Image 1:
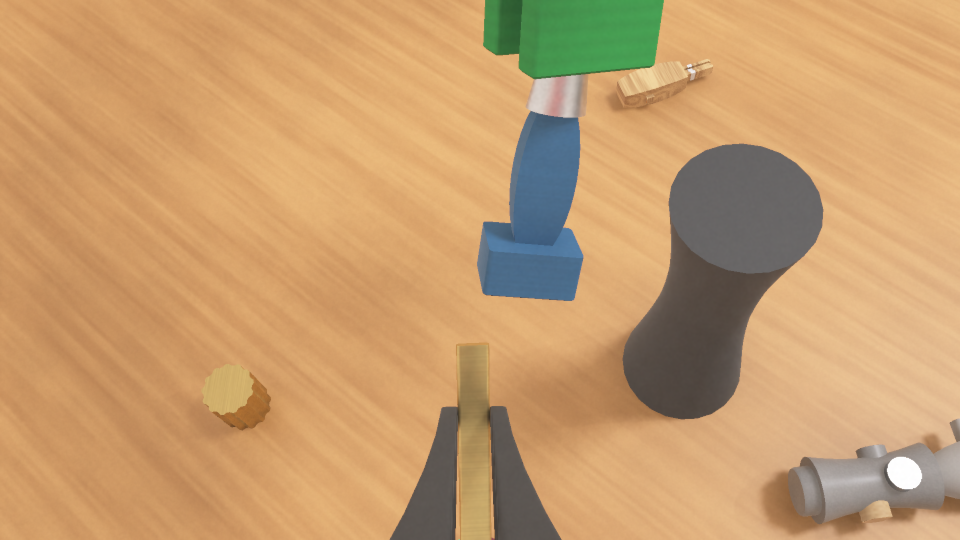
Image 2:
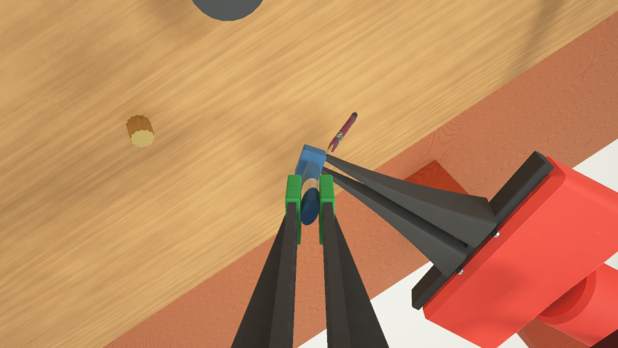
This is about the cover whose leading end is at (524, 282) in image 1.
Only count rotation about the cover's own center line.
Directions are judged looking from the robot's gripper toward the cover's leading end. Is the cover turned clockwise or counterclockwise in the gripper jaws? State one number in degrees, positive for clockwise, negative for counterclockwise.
+19

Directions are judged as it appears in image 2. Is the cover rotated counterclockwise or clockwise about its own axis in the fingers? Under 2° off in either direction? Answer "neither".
Clockwise

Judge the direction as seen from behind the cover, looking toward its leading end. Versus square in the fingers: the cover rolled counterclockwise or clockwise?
Clockwise

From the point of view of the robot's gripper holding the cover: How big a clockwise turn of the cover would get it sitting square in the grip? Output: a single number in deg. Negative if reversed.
-19
